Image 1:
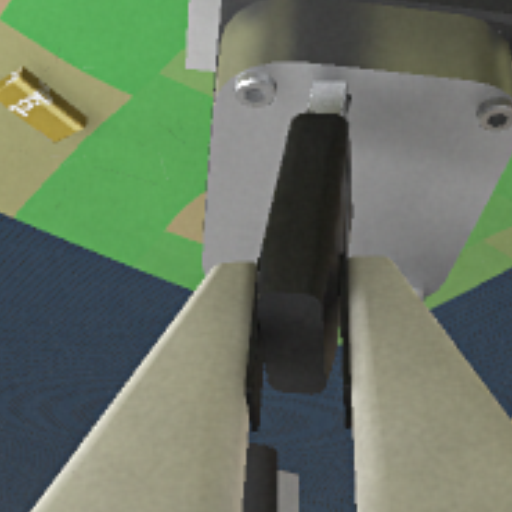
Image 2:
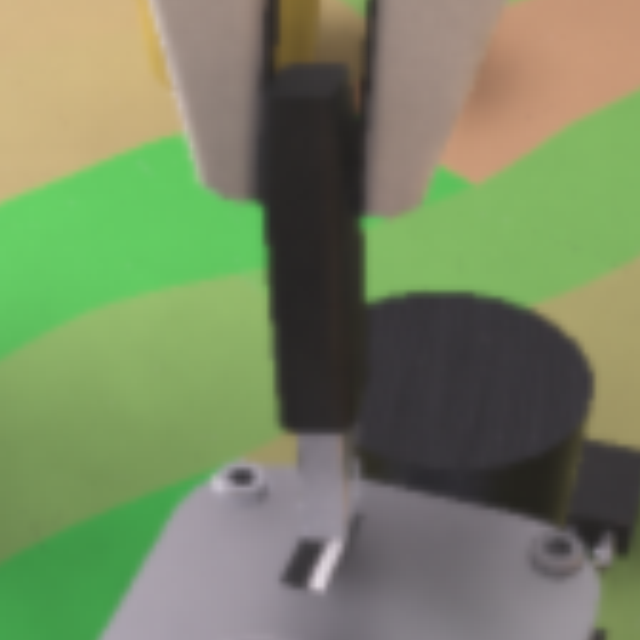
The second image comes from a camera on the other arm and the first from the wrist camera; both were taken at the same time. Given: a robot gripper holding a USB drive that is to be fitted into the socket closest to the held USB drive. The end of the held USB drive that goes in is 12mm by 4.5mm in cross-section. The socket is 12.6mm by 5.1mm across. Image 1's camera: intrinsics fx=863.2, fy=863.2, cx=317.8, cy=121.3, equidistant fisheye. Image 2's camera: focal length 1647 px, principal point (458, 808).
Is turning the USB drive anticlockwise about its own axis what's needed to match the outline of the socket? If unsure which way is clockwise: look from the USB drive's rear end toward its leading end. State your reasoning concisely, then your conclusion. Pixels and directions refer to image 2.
Across its leading end, its midline runs from (310, 514) to (354, 514)
Matched to the socket, that would run from (311, 512) to (353, 516)
So it's rolled about 11° anticlockwise
=> No
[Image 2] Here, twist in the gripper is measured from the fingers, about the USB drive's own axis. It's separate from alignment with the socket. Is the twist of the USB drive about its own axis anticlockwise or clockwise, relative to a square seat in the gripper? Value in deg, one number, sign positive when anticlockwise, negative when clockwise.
-1
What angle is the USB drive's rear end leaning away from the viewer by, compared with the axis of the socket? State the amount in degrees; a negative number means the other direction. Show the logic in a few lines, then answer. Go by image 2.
If it were straight, the USB drive would be seen about 49° from end-on
It's seen about 66° from end-on
Its rear end leans 66 - 49 = 17° away from the viewer, so its leading end points toward the viewer
=> 17
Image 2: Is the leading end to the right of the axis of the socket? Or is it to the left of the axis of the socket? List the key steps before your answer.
Leading end at (332, 514), socket at (322, 548)
Gap along the axis ≈ 1.9 mm
Pushed straight in, it lands at (332, 528)
Its miss has a component of 10.6 px to the right
Scale that way ≈ 9.77 px/mm
Offset = 10.6 / 9.77 = 1.1 mm
=> Right
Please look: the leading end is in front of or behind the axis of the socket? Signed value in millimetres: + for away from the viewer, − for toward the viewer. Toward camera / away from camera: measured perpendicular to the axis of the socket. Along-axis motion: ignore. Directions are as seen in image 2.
3.0
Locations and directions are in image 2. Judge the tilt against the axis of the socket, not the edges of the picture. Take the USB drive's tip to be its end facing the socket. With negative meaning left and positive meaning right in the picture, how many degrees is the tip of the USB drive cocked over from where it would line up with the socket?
3°
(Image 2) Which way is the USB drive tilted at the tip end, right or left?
Right
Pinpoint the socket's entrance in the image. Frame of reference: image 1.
(327, 121)
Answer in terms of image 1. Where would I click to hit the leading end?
(331, 117)
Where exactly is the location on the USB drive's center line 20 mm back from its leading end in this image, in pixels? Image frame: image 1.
(315, 210)
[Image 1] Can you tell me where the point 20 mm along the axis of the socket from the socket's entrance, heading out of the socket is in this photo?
(327, 242)
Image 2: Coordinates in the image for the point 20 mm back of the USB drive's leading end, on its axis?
(321, 320)
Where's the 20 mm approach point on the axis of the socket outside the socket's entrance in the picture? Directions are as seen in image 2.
(320, 386)
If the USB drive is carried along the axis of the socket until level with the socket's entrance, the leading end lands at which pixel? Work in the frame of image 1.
(331, 107)
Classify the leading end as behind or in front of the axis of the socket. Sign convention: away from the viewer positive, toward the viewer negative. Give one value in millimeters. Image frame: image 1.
-3.1
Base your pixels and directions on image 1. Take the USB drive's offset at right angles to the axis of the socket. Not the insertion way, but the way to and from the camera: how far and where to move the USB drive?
3.1 mm farther from the camera
